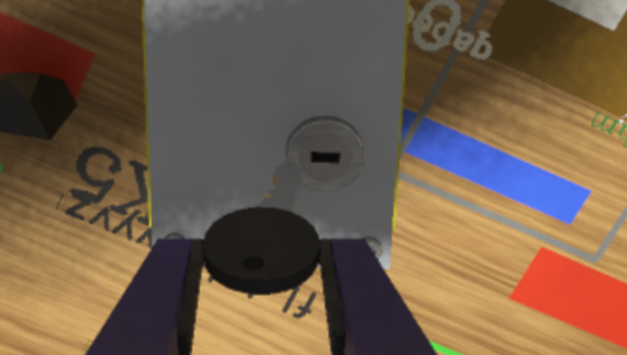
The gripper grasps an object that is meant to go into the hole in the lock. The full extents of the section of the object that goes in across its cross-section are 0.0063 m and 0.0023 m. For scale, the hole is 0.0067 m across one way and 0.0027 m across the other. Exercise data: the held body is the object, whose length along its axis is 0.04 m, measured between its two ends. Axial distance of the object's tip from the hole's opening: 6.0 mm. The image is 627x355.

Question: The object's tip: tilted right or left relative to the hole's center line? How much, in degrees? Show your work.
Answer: Tip at (290, 166)
30 mm back along its center line: (260, 251)
If it were straight, that would be at (292, 239)
The difference has a component of 33.8 px left
At about 5.4 px/mm, that's 33.8 / 5.4 = 6.3 mm
Its tail end leans asin(6.3 / 30) = 12° that way, so its tip points right
So: right, 12 deg

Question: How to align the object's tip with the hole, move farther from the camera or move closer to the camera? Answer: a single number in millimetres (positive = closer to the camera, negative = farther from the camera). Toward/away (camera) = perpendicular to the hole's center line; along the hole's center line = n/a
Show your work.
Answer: Tip at (290, 166), hole at (325, 157)
Gap along the axis ≈ 6.0 mm
Pushed straight in, it lands at (290, 154)
Its miss has a component of 5.7 px closer to the camera
Scale that way ≈ 4.03 px/mm
Offset = 5.7 / 4.03 = 1.4 mm
So: -1.4

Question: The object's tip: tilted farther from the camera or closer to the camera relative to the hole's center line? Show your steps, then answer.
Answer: Tip at (290, 166)
30 mm back along its center line: (260, 251)
If it were straight, that would be at (292, 239)
The difference has a component of 11.5 px farther from the camera
At about 4.78 px/mm, that's 11.5 / 4.78 = 2.4 mm
Its tail end leans asin(2.4 / 30) = 5° that way, so its tip points closer to the camera
So: closer

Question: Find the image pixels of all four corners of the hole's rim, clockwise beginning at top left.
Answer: (310, 151), (340, 152), (339, 163), (310, 162)

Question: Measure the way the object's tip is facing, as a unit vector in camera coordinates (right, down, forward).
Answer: [0.22, -0.37, 0.90]
